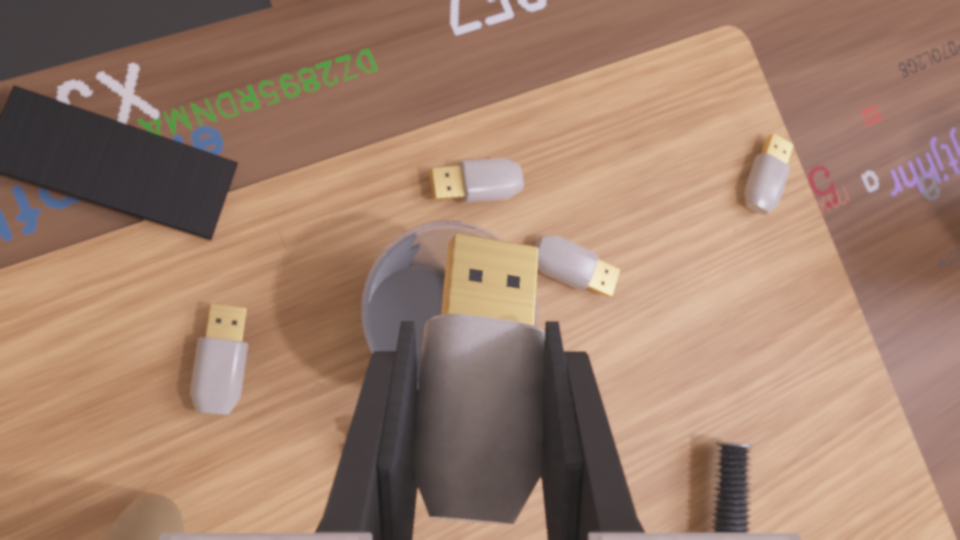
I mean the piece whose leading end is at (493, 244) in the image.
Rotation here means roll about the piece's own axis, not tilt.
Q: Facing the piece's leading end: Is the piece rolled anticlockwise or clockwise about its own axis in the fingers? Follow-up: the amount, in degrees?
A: anticlockwise, 15°
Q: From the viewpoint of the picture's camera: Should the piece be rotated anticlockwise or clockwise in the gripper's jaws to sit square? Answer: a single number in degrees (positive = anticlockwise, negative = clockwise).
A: +15
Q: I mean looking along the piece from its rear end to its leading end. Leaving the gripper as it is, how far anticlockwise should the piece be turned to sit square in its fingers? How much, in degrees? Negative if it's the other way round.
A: +15
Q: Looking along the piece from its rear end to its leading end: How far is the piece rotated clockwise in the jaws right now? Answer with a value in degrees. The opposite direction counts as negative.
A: +15
